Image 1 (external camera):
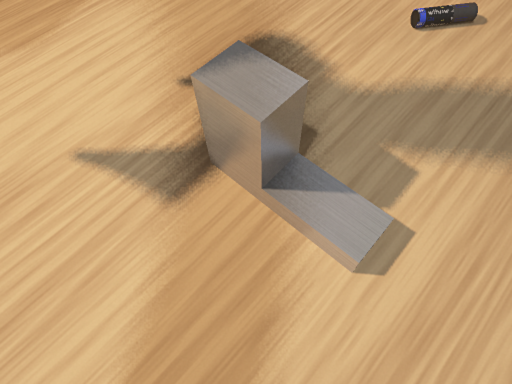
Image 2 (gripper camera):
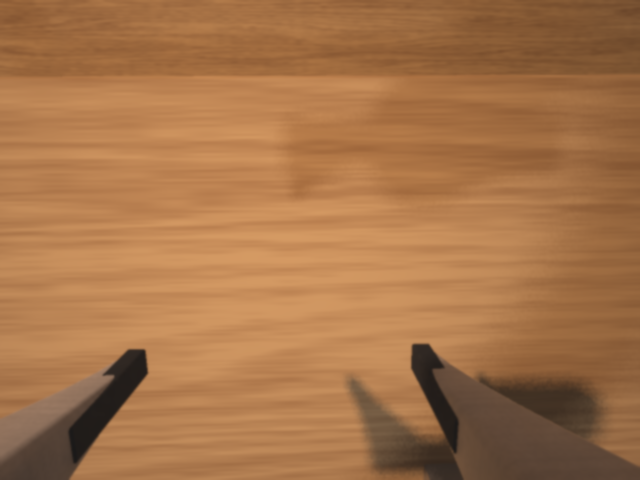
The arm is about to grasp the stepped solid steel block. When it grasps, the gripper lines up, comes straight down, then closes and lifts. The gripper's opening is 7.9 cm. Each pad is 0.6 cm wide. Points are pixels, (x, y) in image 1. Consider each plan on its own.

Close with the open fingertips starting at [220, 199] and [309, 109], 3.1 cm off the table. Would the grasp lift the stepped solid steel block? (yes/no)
yes

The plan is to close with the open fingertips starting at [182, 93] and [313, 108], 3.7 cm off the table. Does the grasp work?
No.

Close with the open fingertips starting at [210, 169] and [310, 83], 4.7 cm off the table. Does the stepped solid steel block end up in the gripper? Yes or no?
Yes

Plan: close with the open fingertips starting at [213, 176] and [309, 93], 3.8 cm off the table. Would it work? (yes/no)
yes

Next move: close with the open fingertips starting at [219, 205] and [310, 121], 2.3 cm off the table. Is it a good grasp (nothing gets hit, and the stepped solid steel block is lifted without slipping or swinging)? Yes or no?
Yes

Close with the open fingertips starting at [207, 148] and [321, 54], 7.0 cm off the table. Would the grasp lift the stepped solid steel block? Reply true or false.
true

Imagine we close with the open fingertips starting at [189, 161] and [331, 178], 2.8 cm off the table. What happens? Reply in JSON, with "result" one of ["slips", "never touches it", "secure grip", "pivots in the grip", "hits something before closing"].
{"result": "slips"}

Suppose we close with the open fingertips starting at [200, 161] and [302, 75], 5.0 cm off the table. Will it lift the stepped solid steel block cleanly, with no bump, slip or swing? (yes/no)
yes
